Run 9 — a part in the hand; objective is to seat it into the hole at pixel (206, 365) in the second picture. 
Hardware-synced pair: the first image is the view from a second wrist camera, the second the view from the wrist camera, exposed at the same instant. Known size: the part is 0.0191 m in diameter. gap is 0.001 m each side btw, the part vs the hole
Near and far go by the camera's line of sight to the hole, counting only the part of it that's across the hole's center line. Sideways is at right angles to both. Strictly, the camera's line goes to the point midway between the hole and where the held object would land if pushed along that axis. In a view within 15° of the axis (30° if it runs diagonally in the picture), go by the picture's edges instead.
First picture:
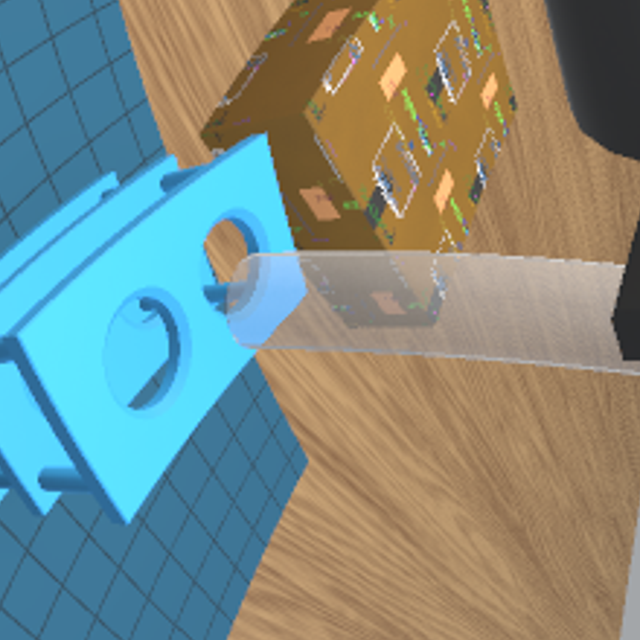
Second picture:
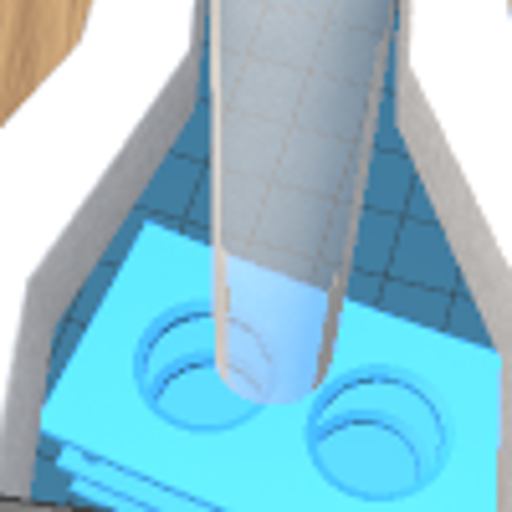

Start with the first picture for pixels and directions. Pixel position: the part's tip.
[250, 300]
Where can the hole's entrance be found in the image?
[236, 264]
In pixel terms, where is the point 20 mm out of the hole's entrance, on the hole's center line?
[307, 257]
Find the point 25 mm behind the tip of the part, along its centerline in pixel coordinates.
[352, 301]
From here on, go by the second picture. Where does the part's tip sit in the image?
[273, 354]
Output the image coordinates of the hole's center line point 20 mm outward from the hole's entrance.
[203, 328]
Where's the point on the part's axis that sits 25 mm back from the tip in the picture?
[279, 291]
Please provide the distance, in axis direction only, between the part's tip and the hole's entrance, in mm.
10.6 mm
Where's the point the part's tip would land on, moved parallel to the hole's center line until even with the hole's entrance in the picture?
[271, 372]
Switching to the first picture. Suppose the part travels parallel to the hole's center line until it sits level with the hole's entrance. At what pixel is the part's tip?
[213, 304]
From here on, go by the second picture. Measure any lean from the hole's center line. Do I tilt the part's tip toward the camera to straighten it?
No.
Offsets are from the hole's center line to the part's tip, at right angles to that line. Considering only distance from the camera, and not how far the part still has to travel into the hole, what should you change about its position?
Move it farther from the camera
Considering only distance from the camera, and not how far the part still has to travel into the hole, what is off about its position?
It is too close to the camera
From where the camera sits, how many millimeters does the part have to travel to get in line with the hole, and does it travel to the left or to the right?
11.0 mm, to the left
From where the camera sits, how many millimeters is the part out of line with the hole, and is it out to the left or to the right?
11.0 mm, to the right
